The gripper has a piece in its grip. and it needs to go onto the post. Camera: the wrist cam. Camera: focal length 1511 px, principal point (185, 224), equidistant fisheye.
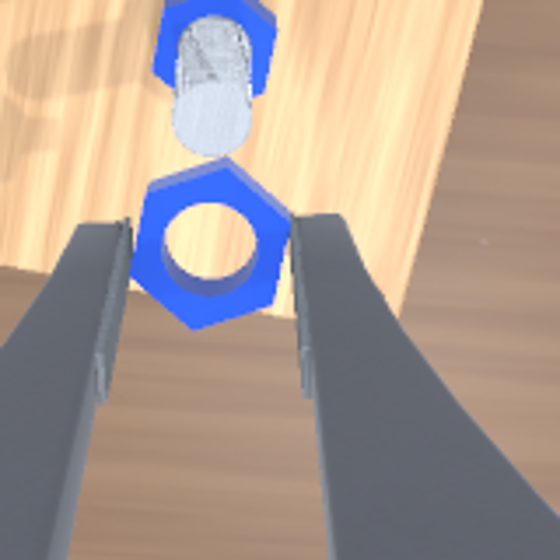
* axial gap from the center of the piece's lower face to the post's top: 14.6 mm
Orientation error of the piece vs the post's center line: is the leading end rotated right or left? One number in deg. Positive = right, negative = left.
+1
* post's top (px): (211, 121)
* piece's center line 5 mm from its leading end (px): (210, 243)
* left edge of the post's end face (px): (171, 119)
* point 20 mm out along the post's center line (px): (209, 181)
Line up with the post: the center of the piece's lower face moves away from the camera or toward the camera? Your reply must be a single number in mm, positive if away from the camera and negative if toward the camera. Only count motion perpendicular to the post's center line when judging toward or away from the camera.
-8.5
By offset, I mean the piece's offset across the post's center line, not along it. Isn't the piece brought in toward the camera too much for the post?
No
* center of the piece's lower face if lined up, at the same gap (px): (209, 163)
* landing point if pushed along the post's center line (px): (212, 186)
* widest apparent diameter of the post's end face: 80 px
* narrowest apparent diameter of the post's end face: 75 px
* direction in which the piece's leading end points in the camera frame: [0.04, -0.20, 0.98]
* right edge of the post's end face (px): (251, 122)
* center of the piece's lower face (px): (211, 234)
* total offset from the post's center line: 8.5 mm
